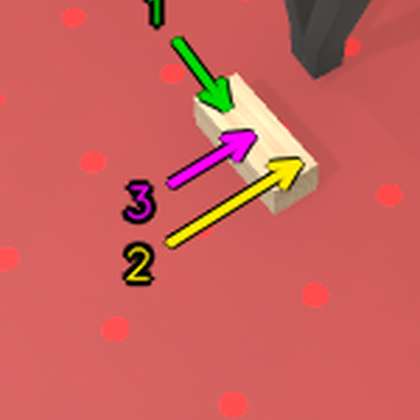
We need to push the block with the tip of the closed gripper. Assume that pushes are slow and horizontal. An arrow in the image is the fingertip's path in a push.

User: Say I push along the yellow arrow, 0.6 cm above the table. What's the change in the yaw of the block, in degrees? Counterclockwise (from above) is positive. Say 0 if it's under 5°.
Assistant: 46
